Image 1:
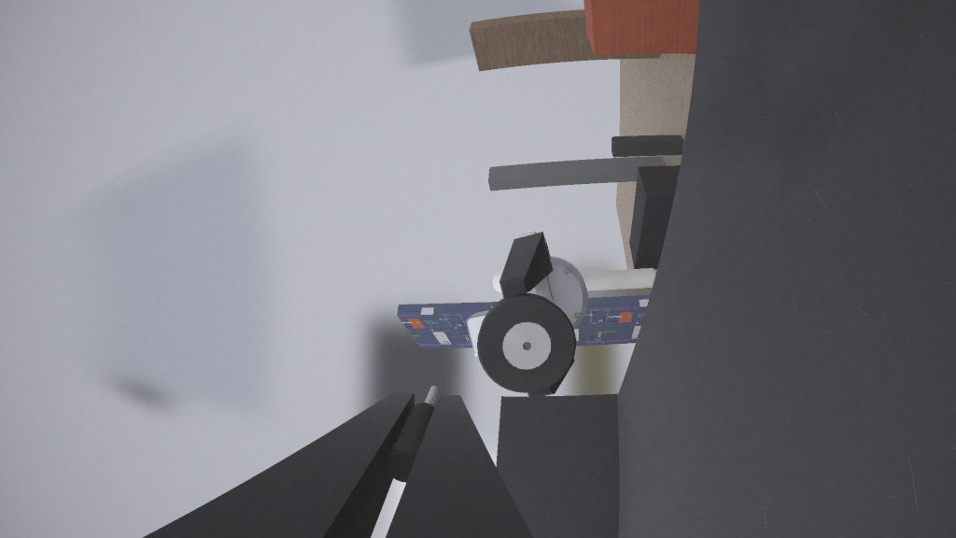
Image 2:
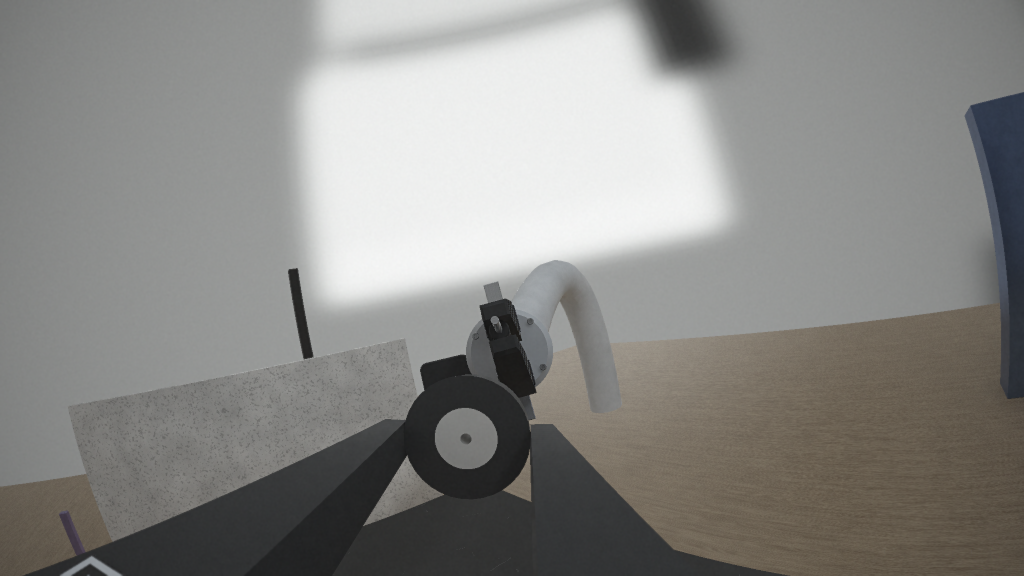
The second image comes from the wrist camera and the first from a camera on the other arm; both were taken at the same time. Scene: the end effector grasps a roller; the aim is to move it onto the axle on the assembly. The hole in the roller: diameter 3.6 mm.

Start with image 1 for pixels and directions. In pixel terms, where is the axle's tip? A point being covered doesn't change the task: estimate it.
(434, 389)
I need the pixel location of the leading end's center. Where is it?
(527, 346)
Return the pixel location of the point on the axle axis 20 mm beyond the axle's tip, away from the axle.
(439, 375)
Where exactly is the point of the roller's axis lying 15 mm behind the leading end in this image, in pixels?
(524, 339)
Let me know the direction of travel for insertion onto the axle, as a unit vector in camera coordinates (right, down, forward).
[-0.01, 0.00, -1.00]
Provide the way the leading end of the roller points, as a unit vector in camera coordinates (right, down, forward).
[-0.06, 0.02, -1.00]
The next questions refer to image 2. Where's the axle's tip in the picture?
(494, 320)
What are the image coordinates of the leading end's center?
(472, 430)
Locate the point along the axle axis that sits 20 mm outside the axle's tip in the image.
(490, 310)
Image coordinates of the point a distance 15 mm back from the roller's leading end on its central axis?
(466, 437)
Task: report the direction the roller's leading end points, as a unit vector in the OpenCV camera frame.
[0.03, 0.18, 0.98]
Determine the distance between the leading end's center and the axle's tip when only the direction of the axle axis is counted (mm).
4 mm
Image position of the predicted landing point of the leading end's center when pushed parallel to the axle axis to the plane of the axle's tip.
(473, 429)
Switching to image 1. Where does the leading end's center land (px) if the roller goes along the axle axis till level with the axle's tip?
(528, 348)
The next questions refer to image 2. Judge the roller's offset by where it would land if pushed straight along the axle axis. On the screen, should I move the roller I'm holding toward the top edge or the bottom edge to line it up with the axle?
top
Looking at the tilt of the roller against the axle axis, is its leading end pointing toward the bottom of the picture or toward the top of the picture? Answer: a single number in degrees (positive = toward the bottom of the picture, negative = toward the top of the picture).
-3
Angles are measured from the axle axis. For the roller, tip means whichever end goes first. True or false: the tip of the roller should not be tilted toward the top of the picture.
True
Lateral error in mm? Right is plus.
-7 mm
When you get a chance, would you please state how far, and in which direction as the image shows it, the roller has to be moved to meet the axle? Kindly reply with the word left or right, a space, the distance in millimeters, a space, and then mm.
right 7 mm
